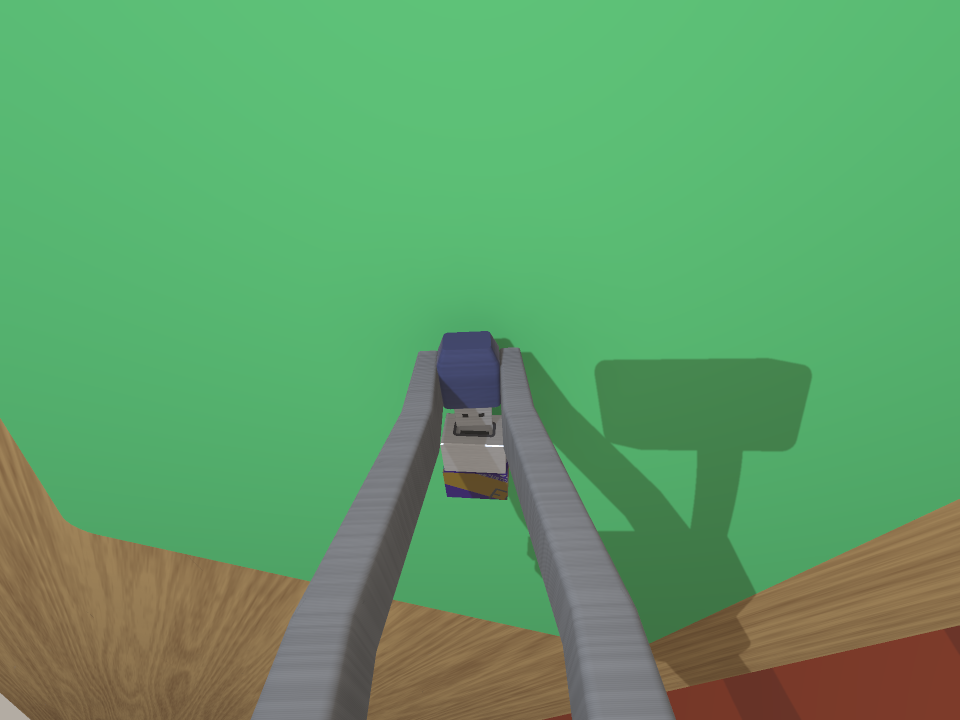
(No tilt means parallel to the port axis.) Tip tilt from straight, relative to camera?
3.1° away from the camera.

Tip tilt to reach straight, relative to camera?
3.1° toward the camera.

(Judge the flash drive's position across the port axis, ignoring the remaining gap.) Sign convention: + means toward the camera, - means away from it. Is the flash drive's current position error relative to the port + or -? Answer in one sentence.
The error is -.

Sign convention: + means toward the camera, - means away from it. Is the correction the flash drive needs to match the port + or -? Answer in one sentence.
The correction is +.

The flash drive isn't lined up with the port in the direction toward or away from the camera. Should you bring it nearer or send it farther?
Nearer

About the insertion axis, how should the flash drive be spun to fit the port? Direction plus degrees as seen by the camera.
CW 5.6°
